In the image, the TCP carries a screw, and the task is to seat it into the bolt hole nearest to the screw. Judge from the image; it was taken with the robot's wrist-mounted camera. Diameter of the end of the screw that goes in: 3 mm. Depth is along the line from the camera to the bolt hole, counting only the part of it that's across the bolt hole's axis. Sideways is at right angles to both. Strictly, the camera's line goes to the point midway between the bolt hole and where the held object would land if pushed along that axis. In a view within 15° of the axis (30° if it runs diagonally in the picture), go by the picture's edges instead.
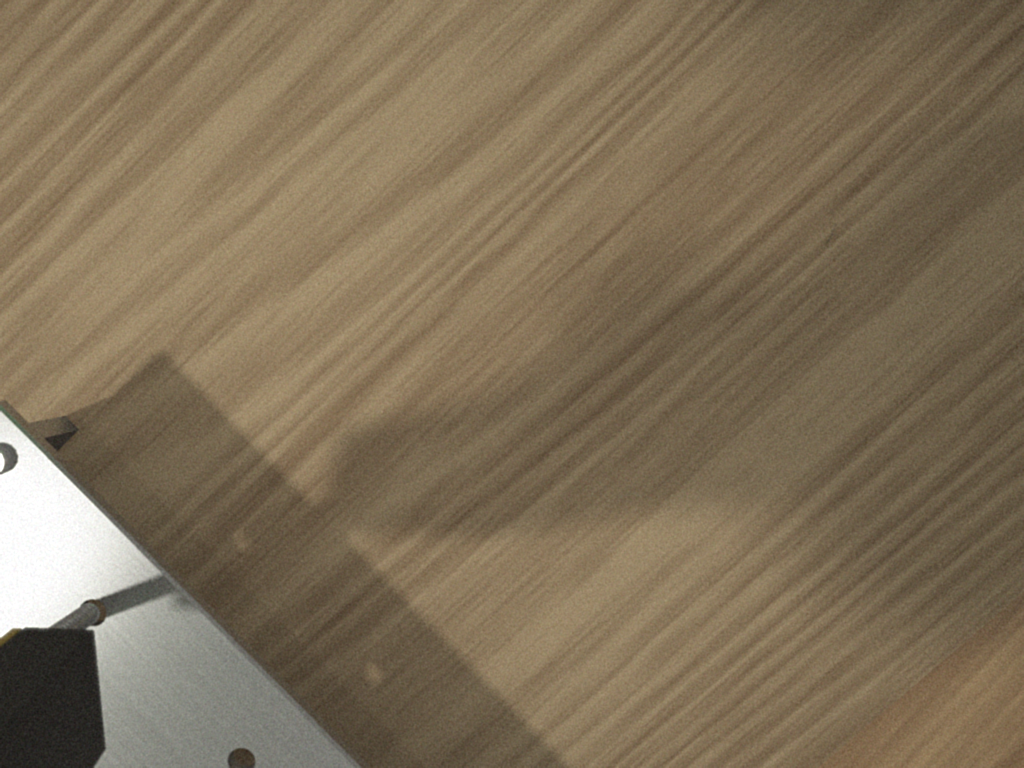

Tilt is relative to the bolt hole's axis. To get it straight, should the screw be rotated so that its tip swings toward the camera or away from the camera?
Toward the camera
